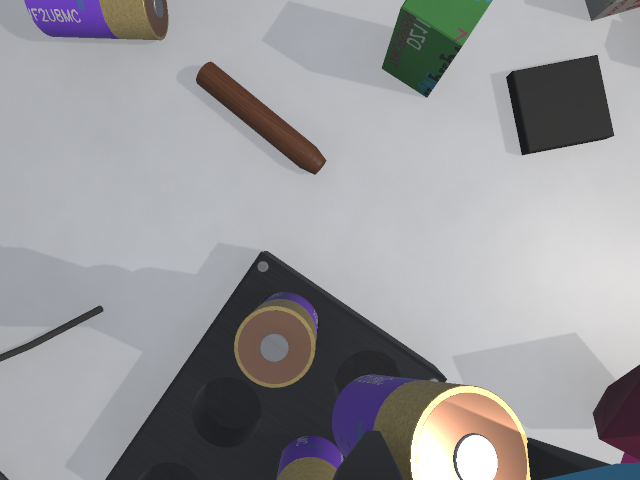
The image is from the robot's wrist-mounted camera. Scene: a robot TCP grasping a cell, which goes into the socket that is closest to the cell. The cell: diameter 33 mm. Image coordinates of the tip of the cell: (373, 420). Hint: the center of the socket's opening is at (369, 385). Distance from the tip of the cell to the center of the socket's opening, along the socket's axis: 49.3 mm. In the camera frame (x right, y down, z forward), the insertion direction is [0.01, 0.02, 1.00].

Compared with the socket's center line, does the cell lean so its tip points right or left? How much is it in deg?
19.7 degrees left

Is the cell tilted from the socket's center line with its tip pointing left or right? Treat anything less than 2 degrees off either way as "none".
left

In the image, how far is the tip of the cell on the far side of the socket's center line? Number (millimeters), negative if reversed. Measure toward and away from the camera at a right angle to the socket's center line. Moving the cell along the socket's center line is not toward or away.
-5.1

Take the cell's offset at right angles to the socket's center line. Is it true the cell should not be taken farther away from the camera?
No

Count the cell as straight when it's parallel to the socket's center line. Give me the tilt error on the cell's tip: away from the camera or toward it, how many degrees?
Away from the camera, 9.9°

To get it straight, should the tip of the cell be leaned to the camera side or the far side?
Lean it 9.9° to the camera side.

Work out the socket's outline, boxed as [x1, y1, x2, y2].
[334, 350, 404, 420]

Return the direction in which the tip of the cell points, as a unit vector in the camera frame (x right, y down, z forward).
[-0.26, 0.27, 0.93]

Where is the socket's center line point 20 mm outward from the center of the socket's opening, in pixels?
(374, 401)

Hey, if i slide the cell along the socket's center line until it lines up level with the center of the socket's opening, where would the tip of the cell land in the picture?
(361, 377)

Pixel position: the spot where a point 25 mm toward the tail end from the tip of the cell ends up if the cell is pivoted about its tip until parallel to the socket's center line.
(382, 455)
